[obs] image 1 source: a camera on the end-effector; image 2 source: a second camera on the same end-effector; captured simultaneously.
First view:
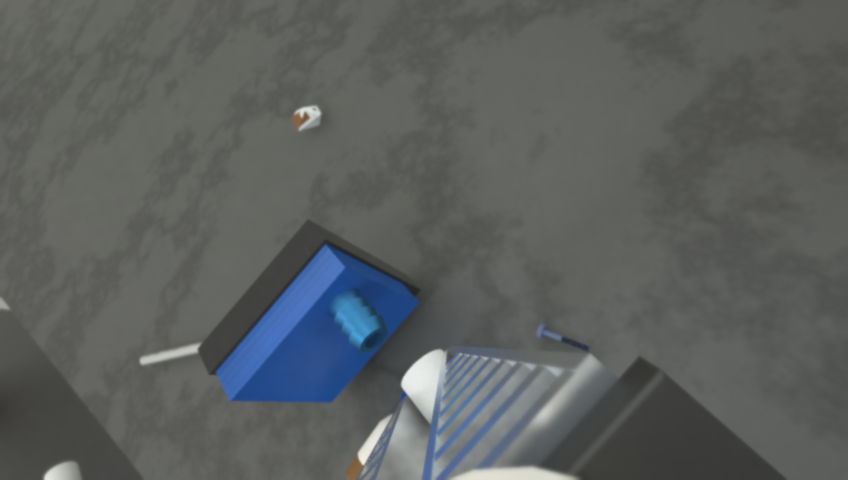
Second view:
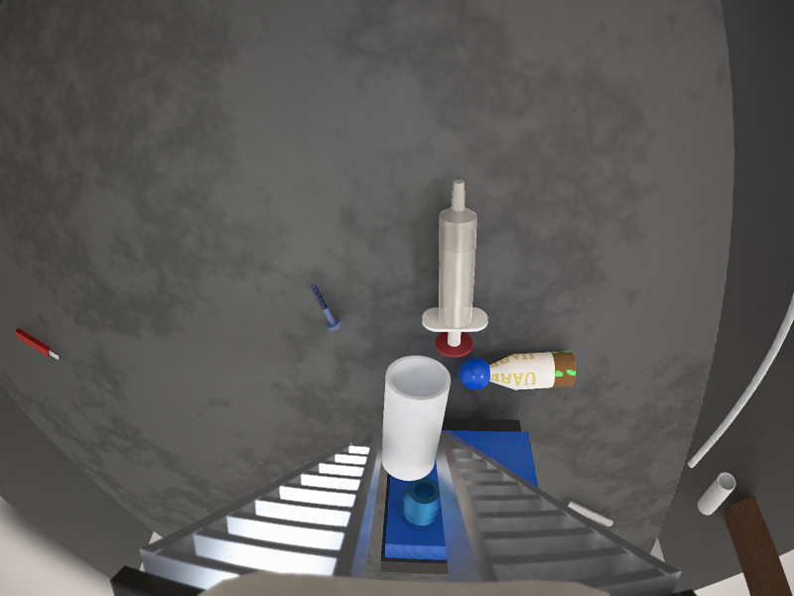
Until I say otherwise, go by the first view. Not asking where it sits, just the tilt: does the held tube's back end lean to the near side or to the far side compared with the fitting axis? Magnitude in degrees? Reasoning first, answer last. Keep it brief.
If it were straight, the held tube would be seen about 69° from end-on
It's seen about 71° from end-on
Its back end leans 71 - 69 = 2° to the far side, so its leading end points to the near side
Answer: far side, 2 degrees

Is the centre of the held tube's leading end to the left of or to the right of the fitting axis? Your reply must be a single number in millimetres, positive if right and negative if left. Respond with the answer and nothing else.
7.6

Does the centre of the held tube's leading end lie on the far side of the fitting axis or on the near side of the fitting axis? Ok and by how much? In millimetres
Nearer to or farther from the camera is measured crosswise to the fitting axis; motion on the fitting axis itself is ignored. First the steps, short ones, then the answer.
The first view: leading end at (422, 368), fitting at (374, 340)
The second view: leading end at (407, 459), fitting at (424, 490)
Let g be the gap along the axis, d the offset away from the first view's camera, and s the offset to the right in the first view
s ≈ 7.6 mm
In the first view it looks 20.0 mm out along the axis: 0.88 g + 0.47 d - 0.01 s = 20.0
In the second view it looks 11.1 mm out along the axis: 0.51 g + 0.85 d + 0.16 s = 11.1
Solving: g = 24.4 mm, d = -3.0 mm
Answer: near side, 3.0 mm

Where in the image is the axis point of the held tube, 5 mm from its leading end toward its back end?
(430, 378)

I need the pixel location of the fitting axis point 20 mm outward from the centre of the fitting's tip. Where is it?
(402, 376)

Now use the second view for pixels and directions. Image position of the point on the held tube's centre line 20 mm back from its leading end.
(412, 425)

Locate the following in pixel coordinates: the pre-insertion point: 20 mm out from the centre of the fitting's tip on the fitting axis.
(428, 465)

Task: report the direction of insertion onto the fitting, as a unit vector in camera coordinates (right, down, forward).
[-0.03, 0.82, 0.57]

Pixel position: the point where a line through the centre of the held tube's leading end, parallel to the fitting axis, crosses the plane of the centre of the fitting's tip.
(405, 490)

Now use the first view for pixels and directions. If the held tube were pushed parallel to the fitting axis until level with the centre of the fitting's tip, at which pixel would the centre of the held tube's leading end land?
(386, 325)

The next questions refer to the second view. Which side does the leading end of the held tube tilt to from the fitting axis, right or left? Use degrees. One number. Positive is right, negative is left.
-1

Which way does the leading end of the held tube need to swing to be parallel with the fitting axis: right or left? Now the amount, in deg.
right, 1 degree
